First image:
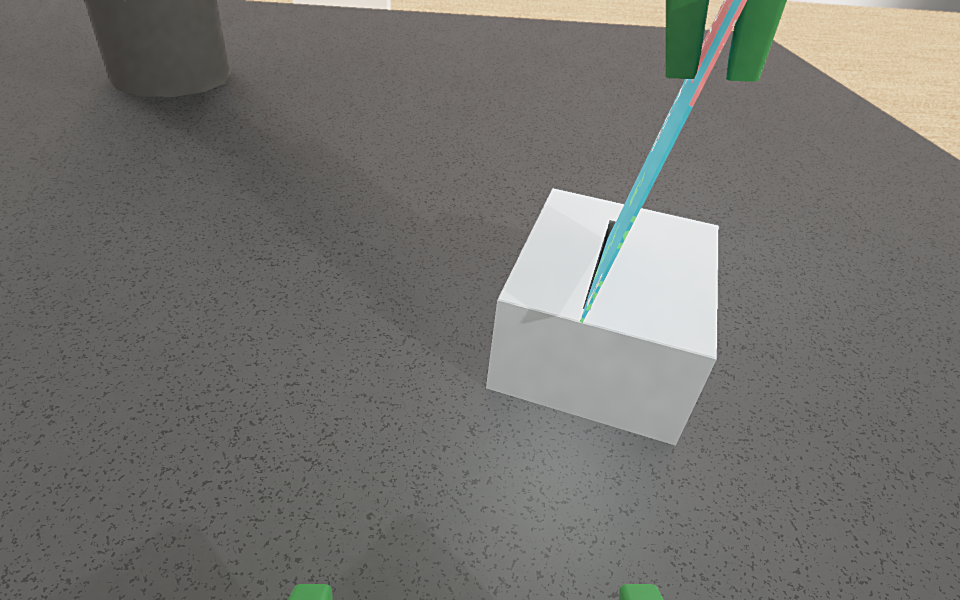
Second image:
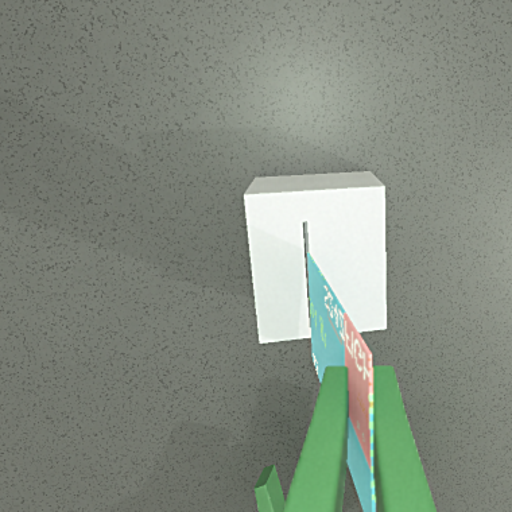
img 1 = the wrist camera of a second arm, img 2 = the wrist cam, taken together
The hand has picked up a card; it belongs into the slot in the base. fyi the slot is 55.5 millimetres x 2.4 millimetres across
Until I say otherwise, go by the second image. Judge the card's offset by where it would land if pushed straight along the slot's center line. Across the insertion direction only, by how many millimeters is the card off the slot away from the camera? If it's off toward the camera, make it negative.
+14 mm

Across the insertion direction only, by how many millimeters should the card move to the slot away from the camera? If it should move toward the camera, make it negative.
-14 mm

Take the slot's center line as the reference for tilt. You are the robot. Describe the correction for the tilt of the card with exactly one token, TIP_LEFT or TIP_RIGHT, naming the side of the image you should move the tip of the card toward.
TIP_RIGHT

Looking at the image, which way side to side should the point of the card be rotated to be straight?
Right

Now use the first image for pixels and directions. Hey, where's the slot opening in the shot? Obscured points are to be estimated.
(600, 260)

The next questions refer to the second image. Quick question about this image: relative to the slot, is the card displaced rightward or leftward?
It's displaced rightward.

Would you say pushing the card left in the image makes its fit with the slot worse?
No

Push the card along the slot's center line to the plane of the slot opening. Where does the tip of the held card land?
(310, 302)

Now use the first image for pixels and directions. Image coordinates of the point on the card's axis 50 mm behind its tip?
(670, 126)

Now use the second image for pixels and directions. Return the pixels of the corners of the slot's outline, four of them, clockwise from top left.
(302, 221), (307, 221), (314, 326), (309, 327)

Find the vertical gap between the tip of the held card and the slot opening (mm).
3 mm

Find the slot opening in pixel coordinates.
(308, 276)

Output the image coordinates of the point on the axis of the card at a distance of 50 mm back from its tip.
(337, 368)

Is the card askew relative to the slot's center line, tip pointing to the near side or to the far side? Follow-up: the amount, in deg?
Far side, 5°

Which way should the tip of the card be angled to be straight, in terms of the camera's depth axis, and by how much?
Toward the camera, 5°

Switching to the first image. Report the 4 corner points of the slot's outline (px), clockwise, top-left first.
(609, 219), (615, 221), (590, 310), (582, 308)

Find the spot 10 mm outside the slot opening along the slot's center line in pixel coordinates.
(607, 235)

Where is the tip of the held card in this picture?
(596, 275)

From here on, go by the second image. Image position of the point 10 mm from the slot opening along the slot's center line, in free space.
(308, 286)

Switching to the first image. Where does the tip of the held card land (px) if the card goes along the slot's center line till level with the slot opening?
(594, 284)

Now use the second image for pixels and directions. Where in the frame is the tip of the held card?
(310, 306)

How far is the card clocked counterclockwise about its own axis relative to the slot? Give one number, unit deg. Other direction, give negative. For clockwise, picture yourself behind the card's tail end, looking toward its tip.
-1

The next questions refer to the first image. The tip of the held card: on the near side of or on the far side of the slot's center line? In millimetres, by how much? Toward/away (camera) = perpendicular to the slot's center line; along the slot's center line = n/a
Near side, 14 mm

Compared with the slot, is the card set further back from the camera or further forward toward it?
Further forward
